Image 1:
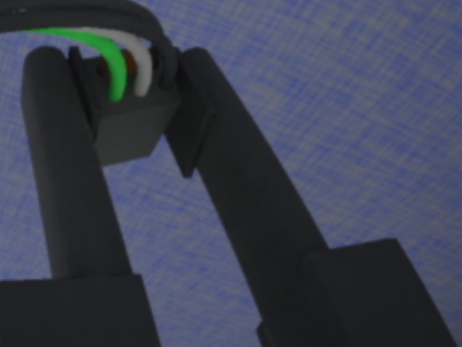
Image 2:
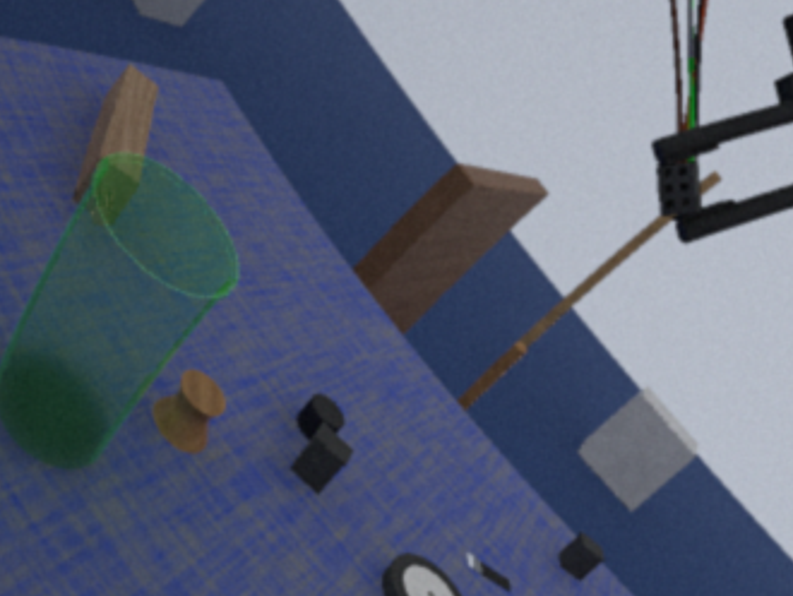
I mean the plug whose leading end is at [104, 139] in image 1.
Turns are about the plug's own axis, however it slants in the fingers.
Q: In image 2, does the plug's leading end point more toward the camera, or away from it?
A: toward
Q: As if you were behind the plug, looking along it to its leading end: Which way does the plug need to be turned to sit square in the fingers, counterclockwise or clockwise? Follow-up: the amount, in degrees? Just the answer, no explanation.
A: 11° clockwise
